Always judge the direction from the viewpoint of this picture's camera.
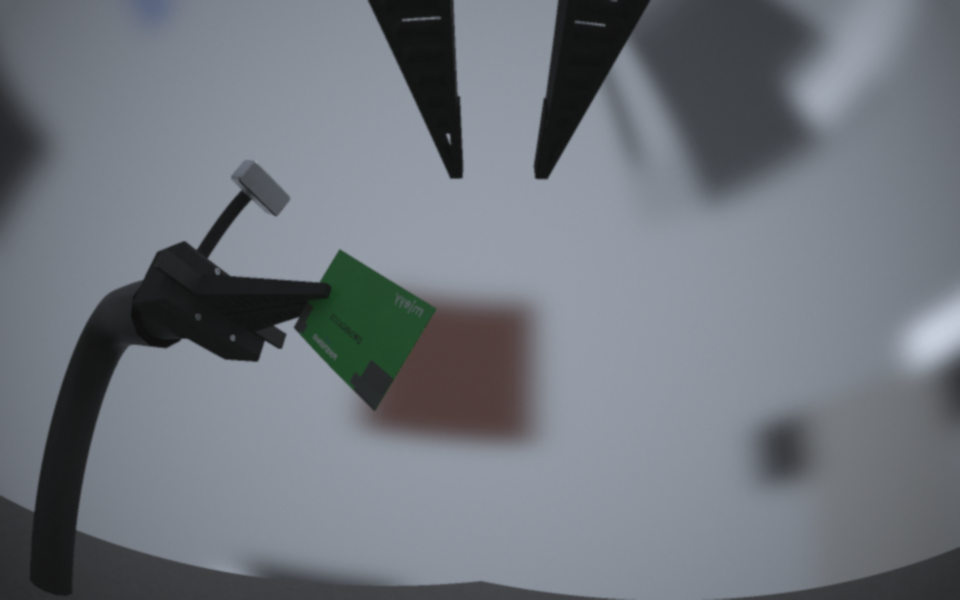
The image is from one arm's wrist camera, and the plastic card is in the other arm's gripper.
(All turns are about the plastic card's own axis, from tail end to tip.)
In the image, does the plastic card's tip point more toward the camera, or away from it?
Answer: toward

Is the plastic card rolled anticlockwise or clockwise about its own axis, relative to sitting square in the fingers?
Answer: anticlockwise
